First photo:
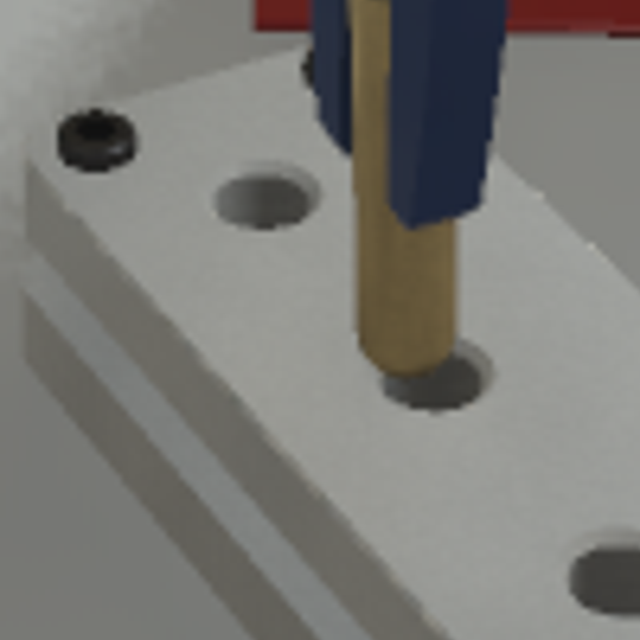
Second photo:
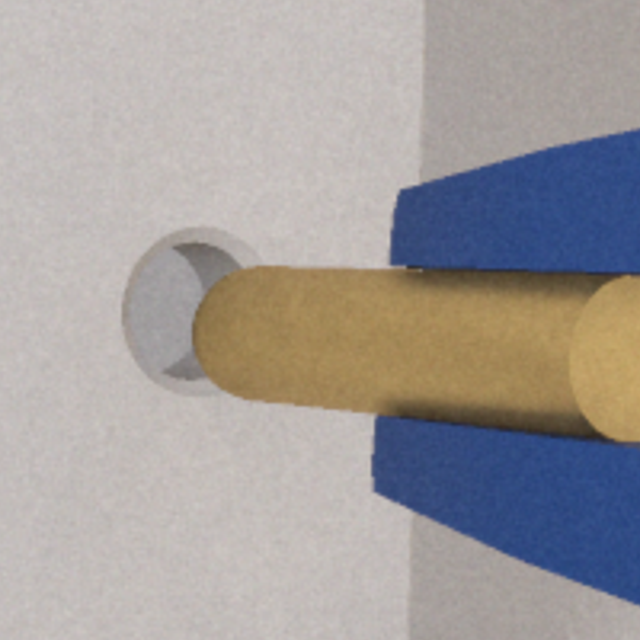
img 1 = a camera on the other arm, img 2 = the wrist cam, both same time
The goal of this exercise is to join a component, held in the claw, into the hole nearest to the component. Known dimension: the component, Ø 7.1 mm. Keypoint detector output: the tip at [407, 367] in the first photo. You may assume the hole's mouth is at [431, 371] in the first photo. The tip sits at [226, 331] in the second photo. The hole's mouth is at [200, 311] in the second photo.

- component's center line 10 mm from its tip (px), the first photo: [405, 255]
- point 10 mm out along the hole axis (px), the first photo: [437, 256]
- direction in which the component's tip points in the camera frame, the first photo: [0.00, 0.86, 0.50]
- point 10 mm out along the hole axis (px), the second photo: [291, 317]
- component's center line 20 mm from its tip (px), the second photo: [445, 345]
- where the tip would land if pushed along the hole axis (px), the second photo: [224, 331]
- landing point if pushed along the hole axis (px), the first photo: [406, 369]
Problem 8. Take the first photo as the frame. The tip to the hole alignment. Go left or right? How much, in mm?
2 mm right
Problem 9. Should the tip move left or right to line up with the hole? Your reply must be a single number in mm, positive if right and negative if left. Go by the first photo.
2
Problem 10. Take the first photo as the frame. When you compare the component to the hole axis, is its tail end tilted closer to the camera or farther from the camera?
closer
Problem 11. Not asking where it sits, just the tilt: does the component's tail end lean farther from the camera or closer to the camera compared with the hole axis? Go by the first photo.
closer
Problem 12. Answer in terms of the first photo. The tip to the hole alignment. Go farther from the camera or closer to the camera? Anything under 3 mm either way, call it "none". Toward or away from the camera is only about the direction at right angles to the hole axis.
none
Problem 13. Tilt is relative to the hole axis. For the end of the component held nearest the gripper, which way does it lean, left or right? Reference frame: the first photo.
left
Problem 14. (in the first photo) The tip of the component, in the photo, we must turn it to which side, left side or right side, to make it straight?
left
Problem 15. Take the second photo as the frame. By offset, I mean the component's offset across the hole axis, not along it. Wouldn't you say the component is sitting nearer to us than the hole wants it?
No
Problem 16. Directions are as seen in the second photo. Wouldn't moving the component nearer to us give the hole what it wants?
Yes
